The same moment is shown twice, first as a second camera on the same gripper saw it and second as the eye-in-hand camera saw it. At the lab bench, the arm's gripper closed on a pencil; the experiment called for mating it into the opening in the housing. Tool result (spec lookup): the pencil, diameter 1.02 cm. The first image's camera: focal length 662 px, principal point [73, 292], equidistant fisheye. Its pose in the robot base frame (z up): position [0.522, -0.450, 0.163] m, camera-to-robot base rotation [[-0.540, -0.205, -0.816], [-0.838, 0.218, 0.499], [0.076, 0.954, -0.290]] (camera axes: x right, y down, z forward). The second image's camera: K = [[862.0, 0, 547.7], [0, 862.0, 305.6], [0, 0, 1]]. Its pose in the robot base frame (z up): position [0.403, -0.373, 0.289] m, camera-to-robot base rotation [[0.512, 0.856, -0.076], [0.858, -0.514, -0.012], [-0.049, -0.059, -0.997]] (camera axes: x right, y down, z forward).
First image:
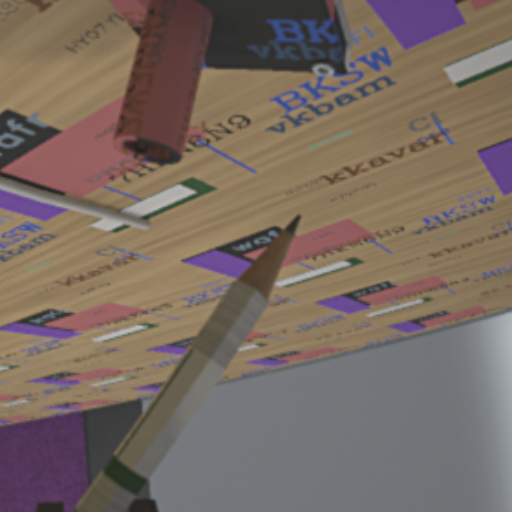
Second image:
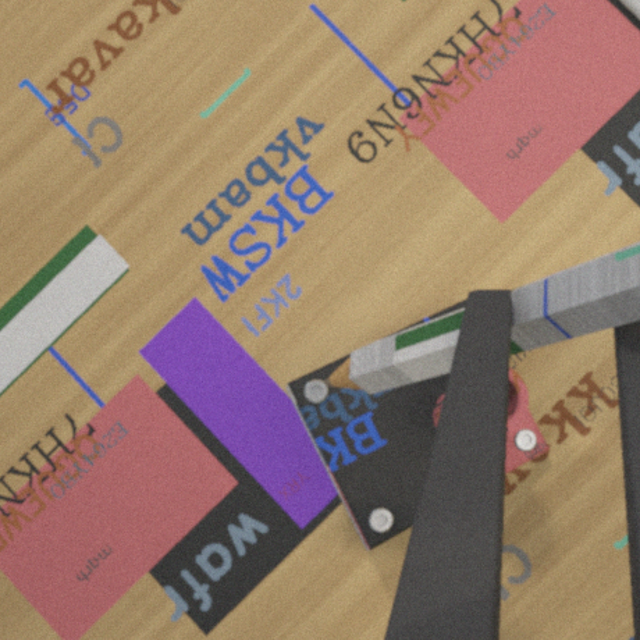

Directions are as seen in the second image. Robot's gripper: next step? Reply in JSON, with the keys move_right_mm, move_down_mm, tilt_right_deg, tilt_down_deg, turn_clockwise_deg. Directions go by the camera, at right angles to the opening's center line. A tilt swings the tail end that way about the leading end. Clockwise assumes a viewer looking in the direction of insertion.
{"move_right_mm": 38.0, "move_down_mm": 1.1, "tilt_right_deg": -21, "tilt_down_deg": 1, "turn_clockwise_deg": 0}
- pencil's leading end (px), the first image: [299, 215]
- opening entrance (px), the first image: [146, 151]
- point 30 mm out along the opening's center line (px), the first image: [114, 277]
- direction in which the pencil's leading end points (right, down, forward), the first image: [0.58, -0.82, 0.06]
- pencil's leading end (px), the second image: [326, 383]
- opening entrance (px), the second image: [494, 398]
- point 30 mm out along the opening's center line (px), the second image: [529, 378]
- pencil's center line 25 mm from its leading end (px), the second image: [379, 365]
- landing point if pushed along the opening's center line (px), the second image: [325, 386]
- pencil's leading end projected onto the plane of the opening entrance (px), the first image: [303, 195]
